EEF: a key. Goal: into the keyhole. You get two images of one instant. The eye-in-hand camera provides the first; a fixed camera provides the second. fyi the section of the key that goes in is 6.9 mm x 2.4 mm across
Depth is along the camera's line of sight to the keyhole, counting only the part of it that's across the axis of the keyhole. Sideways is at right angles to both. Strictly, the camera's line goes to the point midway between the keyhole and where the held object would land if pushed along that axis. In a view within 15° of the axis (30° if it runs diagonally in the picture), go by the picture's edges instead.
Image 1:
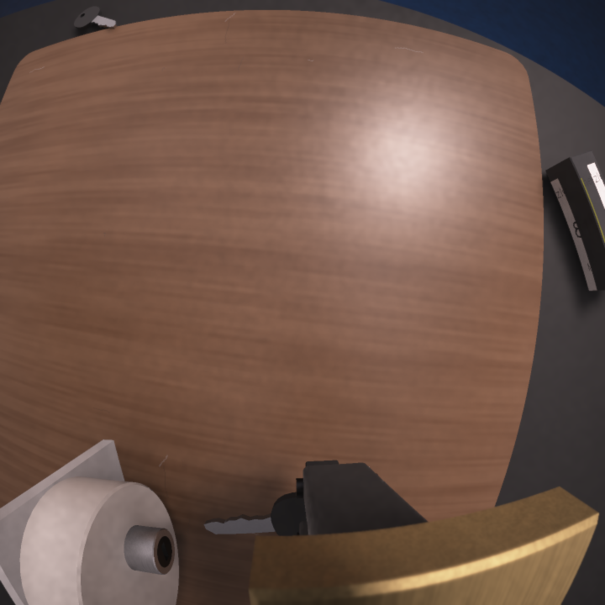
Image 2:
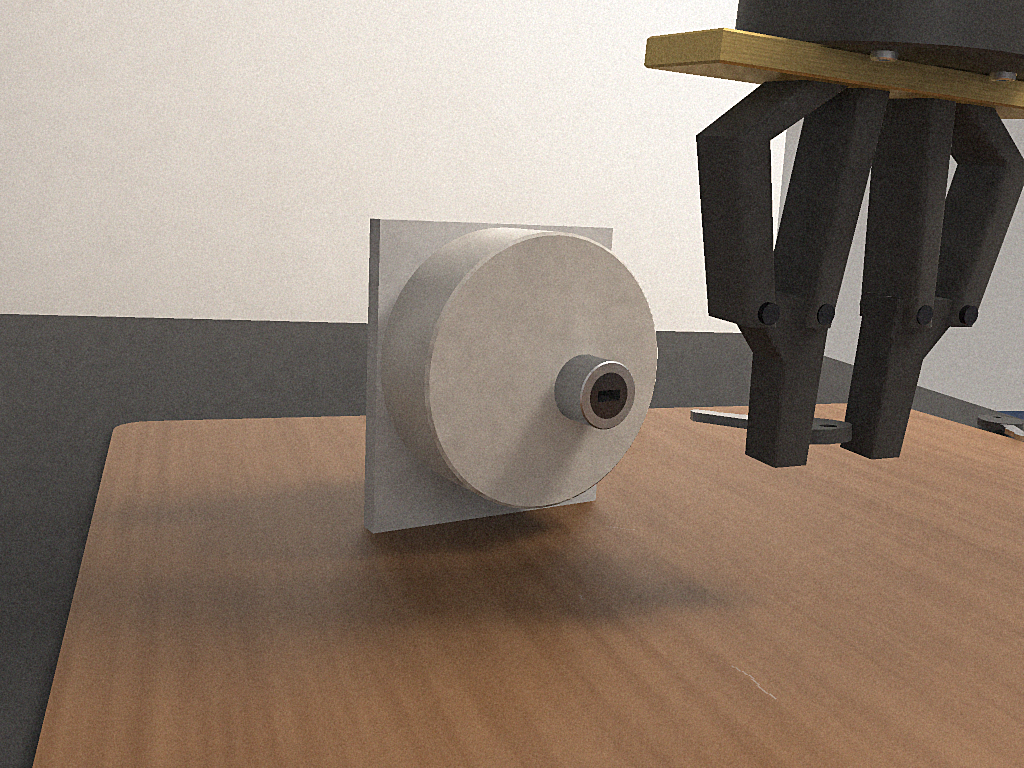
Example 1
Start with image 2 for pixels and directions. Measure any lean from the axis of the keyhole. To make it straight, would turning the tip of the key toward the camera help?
No

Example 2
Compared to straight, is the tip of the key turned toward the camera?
Yes

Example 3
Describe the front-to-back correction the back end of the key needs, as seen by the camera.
Leaning toward the camera

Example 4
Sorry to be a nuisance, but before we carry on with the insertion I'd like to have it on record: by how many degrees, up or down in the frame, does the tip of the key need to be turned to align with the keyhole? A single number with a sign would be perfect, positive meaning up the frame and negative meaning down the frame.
+6.5°

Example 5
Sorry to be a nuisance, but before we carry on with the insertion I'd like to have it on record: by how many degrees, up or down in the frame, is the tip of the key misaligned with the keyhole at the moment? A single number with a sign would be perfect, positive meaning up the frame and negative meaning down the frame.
-6.5°

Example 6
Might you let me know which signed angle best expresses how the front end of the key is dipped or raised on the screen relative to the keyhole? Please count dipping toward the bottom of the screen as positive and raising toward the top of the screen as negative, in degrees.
+6.5°

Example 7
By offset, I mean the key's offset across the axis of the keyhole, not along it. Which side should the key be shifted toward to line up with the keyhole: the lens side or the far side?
the lens side

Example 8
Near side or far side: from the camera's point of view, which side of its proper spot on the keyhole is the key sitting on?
Far side
